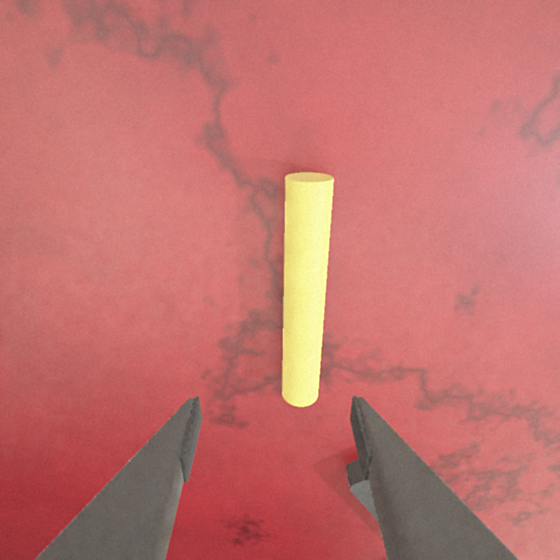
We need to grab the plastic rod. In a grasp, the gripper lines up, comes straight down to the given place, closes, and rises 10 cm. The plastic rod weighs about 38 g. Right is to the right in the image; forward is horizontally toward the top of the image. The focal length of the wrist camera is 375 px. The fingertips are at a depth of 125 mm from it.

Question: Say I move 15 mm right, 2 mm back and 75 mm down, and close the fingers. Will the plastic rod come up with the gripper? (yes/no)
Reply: yes
